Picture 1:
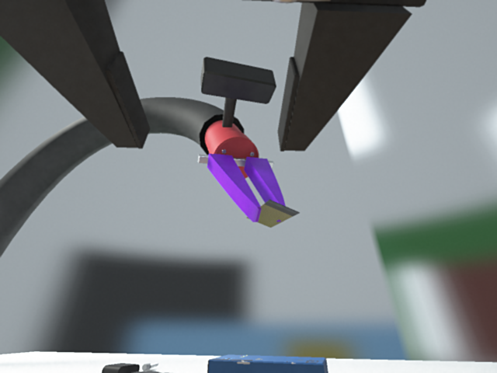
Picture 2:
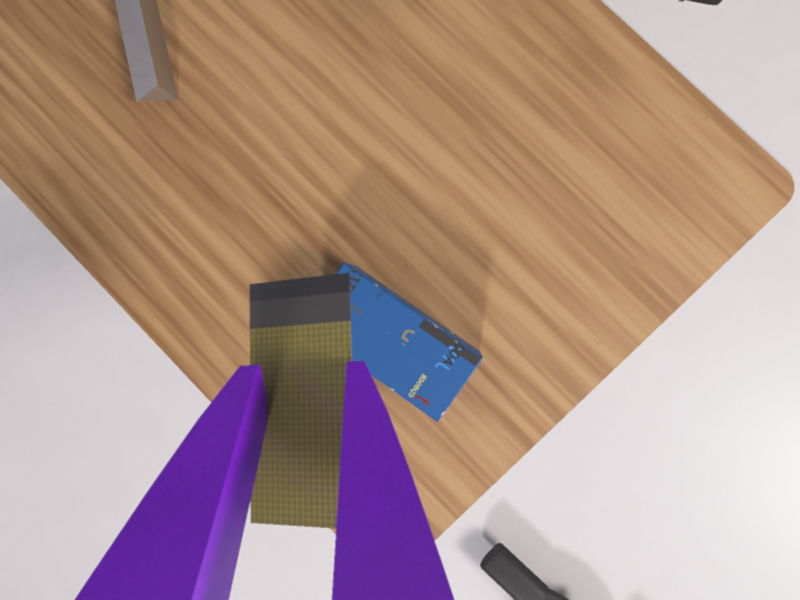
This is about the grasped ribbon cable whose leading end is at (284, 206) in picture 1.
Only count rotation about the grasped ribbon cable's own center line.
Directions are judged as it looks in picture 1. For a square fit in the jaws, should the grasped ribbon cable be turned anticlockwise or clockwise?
Anticlockwise

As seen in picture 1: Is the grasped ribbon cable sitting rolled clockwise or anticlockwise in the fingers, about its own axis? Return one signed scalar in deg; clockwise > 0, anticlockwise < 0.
22
